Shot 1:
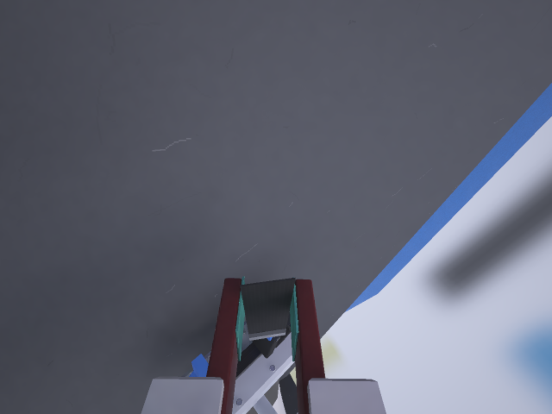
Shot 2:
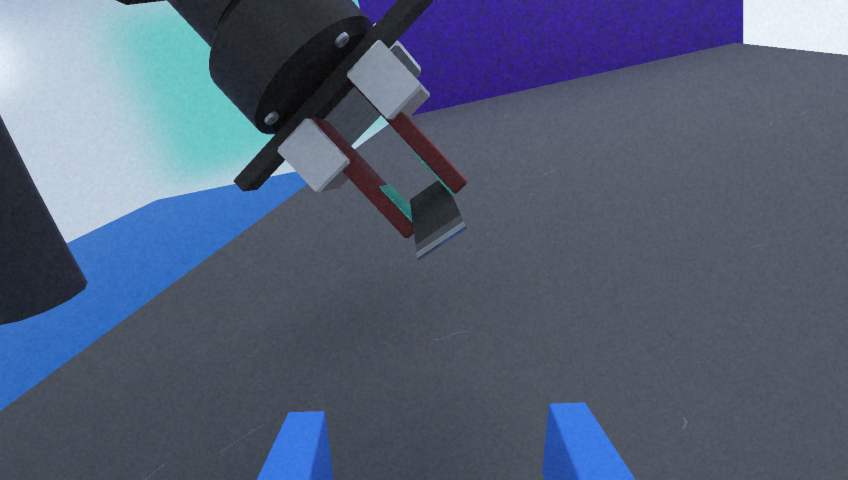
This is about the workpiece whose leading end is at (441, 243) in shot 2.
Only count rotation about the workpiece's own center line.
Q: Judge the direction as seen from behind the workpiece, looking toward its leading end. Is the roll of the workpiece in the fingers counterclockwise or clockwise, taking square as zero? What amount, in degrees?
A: 9 degrees counterclockwise
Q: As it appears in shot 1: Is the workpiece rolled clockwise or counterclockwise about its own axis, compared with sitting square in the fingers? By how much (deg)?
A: 9 degrees counterclockwise
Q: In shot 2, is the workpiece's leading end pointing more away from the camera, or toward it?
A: toward
